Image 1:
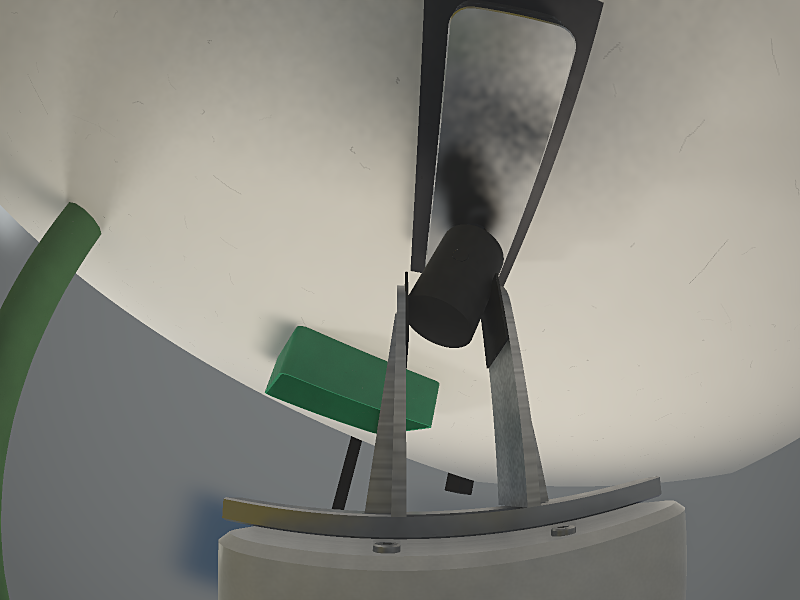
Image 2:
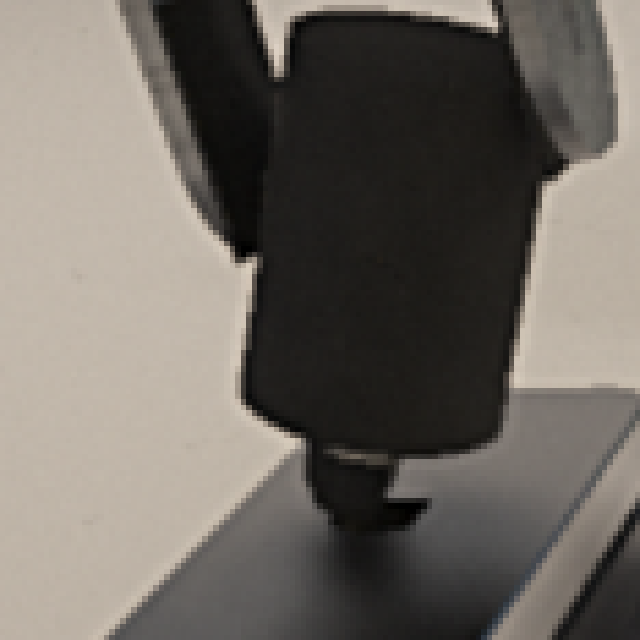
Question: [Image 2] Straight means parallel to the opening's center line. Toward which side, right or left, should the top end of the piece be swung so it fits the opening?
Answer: left
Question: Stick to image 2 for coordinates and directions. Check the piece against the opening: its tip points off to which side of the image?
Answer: Left
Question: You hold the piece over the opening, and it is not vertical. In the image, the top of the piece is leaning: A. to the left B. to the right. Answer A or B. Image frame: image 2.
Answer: B
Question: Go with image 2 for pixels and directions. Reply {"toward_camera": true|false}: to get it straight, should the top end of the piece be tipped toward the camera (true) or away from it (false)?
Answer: {"toward_camera": false}
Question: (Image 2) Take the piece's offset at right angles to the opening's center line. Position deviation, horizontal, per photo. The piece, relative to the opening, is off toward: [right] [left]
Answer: Left
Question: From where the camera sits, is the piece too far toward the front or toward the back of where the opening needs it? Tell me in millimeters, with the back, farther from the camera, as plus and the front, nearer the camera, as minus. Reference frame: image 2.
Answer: +0.7 mm
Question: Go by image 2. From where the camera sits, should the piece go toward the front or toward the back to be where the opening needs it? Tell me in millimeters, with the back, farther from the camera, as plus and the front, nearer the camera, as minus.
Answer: -0.7 mm
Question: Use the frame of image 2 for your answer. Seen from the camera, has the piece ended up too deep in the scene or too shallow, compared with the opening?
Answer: Too deep
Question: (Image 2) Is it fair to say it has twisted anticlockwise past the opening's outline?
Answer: Yes
